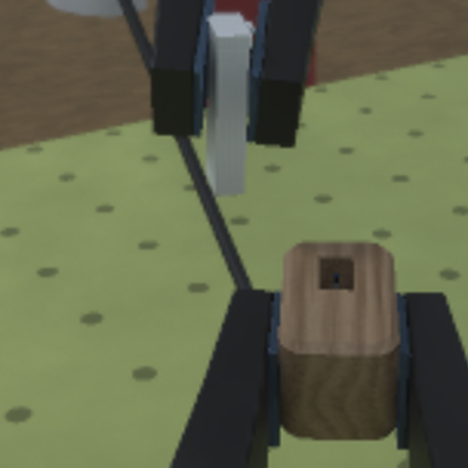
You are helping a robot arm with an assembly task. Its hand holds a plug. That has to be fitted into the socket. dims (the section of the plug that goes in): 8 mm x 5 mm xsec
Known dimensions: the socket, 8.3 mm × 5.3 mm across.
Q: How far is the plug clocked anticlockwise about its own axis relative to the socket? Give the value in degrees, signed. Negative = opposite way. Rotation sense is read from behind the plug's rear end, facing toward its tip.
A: 16
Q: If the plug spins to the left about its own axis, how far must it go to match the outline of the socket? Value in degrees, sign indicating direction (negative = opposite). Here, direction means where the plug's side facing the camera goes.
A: 16
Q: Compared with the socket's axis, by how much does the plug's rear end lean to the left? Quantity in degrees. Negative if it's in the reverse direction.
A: -3
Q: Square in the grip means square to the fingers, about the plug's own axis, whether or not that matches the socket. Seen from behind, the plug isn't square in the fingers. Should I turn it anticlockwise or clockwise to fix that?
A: clockwise
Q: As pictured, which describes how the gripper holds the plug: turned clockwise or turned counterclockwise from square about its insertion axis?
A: It's held turned counterclockwise from square.
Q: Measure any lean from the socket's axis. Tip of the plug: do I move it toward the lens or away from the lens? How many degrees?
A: Away from the lens, 3°
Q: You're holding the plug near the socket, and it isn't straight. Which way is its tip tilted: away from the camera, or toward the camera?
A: toward
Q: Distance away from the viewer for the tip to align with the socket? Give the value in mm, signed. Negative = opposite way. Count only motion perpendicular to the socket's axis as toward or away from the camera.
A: -22.6
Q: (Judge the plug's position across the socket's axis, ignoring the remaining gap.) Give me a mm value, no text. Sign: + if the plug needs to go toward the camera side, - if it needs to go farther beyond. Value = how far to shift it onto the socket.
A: 22.6
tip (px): (224, 184)
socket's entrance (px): (335, 272)
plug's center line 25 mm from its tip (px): (228, 47)
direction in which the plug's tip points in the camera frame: [-0.04, 0.91, 0.42]
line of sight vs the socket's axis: 53°
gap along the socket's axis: 1.8 mm
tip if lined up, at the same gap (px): (335, 263)
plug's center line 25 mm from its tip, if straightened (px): (218, 50)
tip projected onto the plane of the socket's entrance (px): (225, 193)
